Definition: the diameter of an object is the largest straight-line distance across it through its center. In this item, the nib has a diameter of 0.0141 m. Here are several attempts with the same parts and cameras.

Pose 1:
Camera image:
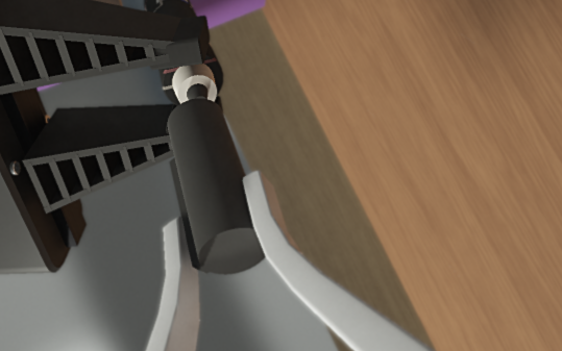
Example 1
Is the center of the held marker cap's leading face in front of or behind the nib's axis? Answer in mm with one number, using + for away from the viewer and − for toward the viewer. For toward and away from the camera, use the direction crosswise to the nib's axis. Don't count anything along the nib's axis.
1.3
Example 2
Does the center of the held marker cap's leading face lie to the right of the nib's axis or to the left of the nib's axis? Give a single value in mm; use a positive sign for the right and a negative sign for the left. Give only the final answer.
-3.2
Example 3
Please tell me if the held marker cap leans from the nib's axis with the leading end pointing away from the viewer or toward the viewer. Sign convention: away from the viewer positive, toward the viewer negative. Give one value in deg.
-10

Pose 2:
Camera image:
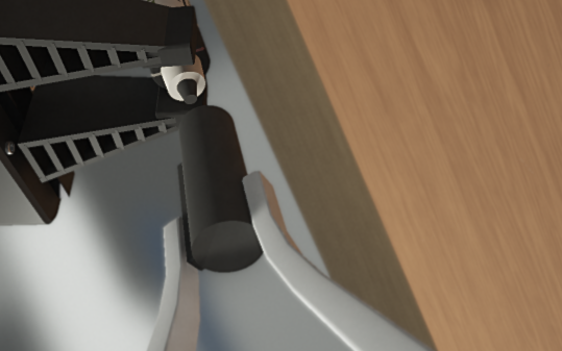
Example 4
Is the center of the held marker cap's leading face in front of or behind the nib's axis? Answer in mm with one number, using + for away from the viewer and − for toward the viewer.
-1.9
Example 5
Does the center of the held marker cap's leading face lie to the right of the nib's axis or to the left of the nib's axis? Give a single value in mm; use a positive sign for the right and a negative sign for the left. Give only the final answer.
2.0
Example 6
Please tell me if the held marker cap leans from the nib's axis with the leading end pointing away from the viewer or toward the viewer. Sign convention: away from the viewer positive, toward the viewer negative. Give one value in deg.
15

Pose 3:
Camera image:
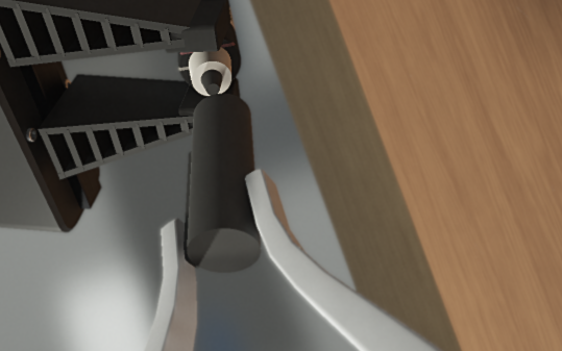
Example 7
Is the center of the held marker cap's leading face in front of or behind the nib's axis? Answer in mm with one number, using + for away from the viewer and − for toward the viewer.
3.4
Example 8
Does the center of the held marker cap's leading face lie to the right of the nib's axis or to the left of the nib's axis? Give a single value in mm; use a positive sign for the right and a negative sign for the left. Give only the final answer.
1.7
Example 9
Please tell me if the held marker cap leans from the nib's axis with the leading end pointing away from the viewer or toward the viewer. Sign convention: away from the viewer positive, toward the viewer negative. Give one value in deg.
-4

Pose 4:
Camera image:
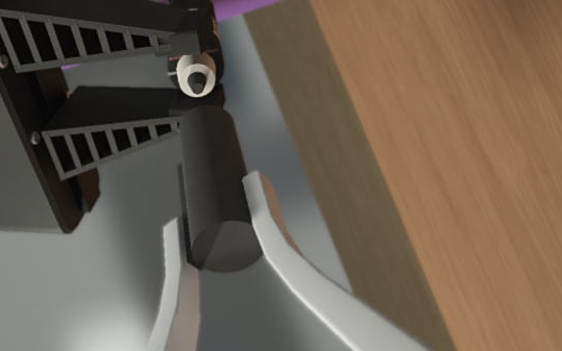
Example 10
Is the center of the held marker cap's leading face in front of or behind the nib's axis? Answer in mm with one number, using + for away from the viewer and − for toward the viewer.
0.6
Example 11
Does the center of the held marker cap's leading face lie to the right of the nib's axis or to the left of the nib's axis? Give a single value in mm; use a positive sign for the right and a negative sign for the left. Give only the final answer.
1.6
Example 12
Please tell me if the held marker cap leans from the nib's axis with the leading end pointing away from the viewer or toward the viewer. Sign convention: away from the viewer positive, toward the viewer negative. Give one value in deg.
-2

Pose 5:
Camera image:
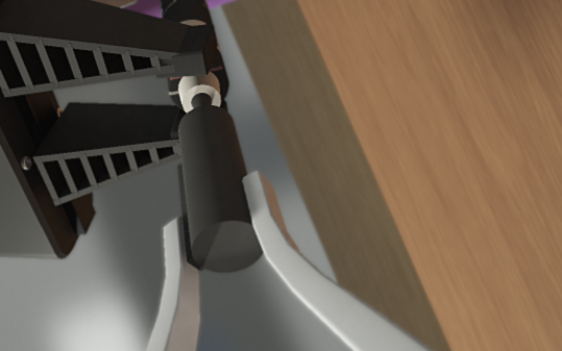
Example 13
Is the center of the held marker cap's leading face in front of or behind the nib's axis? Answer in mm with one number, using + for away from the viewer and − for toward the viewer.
0.0
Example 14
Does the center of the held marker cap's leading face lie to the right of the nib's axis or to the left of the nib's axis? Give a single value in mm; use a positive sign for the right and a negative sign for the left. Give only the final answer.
0.0
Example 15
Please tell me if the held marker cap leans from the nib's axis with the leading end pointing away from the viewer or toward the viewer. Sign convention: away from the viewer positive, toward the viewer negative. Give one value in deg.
0

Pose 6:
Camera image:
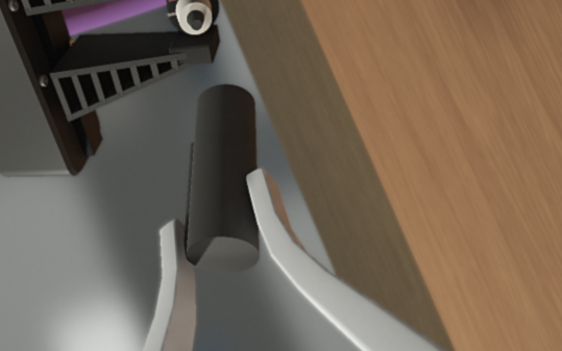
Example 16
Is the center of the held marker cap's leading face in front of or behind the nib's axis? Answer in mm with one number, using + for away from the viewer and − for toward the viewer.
2.2
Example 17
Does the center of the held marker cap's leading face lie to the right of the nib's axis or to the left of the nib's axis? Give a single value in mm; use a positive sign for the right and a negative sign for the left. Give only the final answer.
3.4
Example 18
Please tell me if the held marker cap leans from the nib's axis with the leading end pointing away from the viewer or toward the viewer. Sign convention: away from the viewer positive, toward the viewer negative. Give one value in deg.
-12

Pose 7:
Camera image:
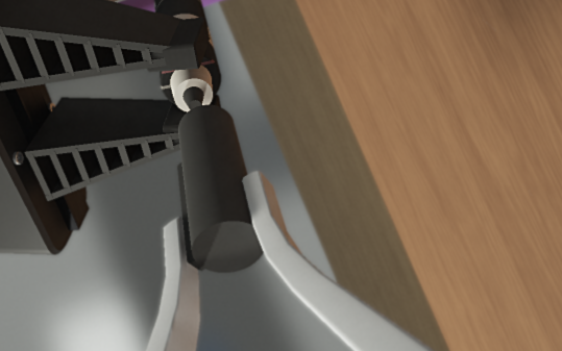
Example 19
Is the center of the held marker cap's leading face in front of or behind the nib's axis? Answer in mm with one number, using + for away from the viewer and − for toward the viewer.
2.4
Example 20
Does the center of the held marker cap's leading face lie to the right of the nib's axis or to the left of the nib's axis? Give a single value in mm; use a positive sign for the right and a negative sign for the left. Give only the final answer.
2.2
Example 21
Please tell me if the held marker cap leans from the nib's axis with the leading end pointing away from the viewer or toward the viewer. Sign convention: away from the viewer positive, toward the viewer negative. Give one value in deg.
0
